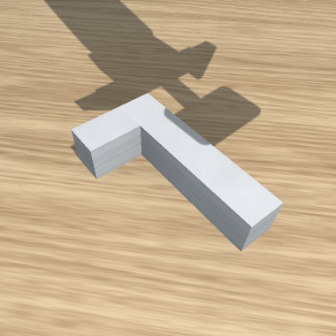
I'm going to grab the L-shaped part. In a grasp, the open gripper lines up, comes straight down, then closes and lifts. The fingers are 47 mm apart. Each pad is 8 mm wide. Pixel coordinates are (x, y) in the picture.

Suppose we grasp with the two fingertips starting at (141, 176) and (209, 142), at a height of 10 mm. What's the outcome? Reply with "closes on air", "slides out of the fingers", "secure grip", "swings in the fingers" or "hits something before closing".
secure grip
